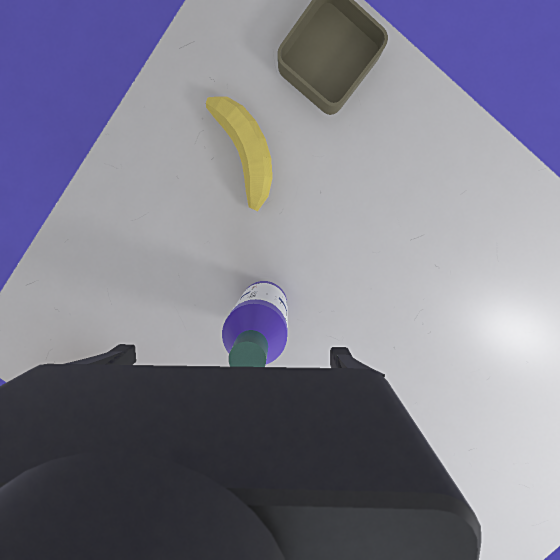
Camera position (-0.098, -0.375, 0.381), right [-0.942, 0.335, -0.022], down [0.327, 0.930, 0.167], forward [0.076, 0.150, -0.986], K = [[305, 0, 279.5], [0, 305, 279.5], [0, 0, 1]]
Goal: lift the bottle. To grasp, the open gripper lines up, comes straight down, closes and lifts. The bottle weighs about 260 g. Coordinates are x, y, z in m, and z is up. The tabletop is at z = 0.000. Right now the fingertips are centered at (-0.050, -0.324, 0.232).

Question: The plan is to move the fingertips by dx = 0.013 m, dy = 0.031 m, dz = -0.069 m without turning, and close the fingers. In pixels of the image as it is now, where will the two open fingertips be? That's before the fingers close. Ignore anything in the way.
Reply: (181, 357) and (313, 359)

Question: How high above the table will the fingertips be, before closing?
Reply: 0.162 m

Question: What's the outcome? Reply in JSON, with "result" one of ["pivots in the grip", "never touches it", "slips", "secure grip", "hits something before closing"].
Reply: {"result": "secure grip"}

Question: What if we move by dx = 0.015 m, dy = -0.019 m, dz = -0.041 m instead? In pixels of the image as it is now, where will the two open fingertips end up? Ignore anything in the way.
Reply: (134, 308) and (289, 310)

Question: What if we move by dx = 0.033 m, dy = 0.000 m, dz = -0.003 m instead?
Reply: (83, 370) and (270, 373)

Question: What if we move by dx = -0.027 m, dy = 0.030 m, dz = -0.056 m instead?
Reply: (225, 348) and (368, 350)

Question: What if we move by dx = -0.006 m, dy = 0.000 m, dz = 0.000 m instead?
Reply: (146, 349) and (340, 352)
